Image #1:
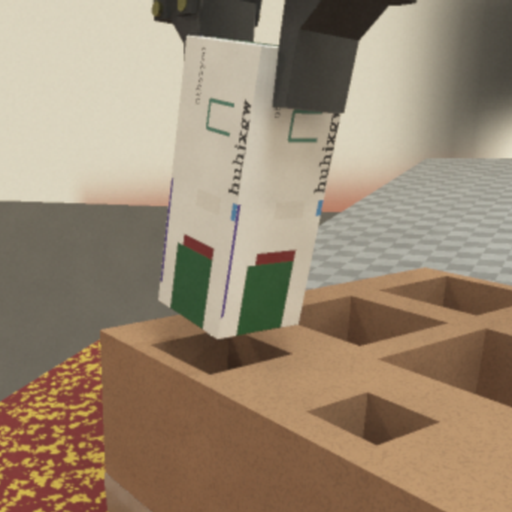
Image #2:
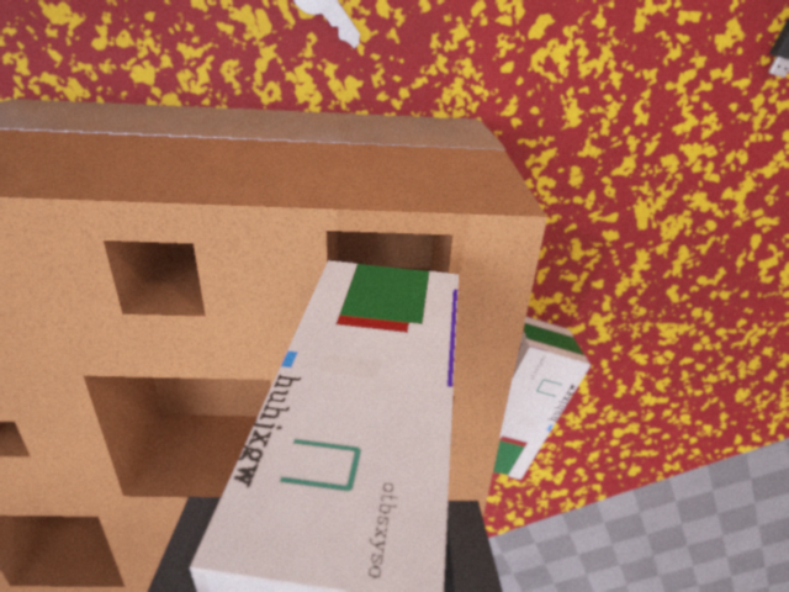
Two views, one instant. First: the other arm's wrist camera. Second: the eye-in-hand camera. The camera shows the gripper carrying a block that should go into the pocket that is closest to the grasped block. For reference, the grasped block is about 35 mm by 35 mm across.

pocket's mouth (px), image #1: (220, 349)
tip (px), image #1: (227, 312)
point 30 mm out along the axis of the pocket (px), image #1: (222, 265)
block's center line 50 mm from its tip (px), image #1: (249, 167)
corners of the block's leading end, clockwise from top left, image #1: (158, 300), (235, 290), (298, 325), (217, 339)
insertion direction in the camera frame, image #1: [0.01, 0.94, 0.34]
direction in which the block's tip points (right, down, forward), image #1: [-0.10, 0.90, 0.43]
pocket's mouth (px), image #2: (387, 287)
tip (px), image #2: (390, 319)
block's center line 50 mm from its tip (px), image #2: (358, 461)
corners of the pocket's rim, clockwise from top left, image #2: (326, 230), (453, 234), (441, 336), (328, 333)
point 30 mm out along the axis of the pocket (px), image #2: (388, 348)
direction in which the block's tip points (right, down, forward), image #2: [0.12, -0.55, 0.83]
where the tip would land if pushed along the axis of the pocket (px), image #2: (389, 296)
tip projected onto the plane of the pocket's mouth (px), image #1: (226, 346)
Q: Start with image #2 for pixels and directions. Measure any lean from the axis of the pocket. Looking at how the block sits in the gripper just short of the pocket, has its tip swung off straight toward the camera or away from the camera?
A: Its tip has swung 2° toward the camera.
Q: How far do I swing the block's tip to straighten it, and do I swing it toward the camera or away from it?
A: 2°, away from the camera
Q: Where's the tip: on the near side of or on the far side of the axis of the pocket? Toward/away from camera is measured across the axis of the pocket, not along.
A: far side
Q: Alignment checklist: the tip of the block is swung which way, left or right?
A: right
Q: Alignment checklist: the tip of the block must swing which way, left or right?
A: left
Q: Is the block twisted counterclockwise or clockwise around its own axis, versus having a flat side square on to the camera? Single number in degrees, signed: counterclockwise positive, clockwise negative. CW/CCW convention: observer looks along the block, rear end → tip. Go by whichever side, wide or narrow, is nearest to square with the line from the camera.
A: 8
